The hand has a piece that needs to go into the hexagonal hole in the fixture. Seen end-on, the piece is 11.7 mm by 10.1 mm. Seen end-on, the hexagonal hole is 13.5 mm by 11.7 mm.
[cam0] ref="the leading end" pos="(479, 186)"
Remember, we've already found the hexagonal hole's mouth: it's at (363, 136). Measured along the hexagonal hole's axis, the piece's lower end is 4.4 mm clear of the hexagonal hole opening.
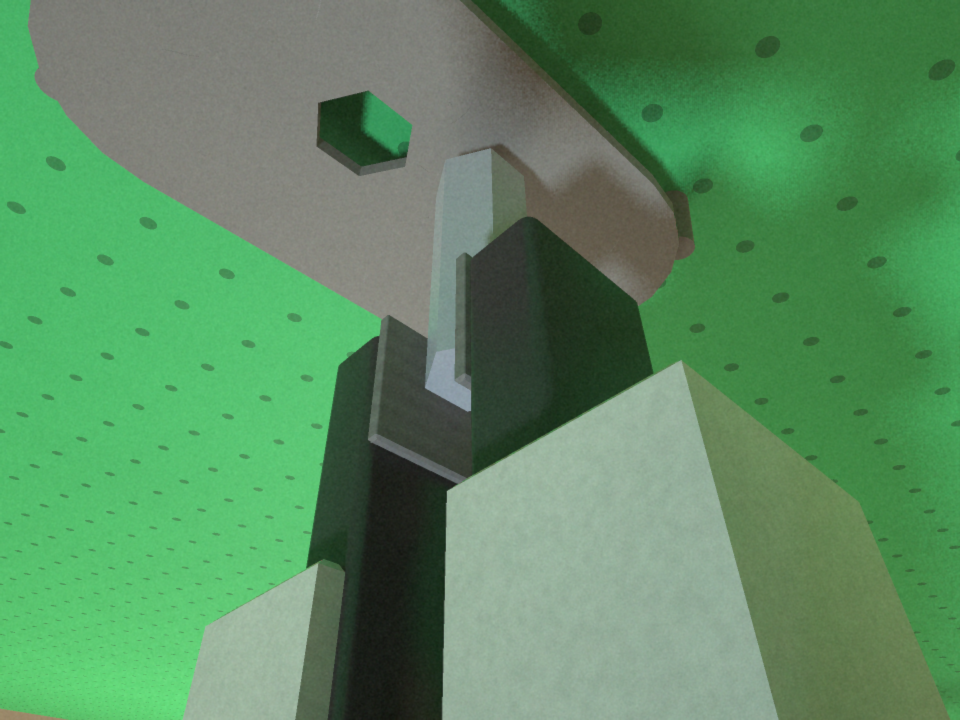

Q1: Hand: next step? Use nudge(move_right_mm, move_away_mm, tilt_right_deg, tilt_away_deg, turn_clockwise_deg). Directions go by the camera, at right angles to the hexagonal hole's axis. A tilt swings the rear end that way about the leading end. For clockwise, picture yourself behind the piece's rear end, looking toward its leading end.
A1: nudge(-15.6, -0.3, -3, 6, -1)
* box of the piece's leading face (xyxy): [437, 149, 522, 220]
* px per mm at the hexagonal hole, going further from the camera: 6.4
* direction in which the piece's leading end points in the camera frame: [0.00, -0.77, 0.64]
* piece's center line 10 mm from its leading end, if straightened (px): (473, 243)
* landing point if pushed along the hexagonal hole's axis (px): (481, 164)
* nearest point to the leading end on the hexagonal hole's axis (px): (357, 158)
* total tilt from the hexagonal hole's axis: 6°
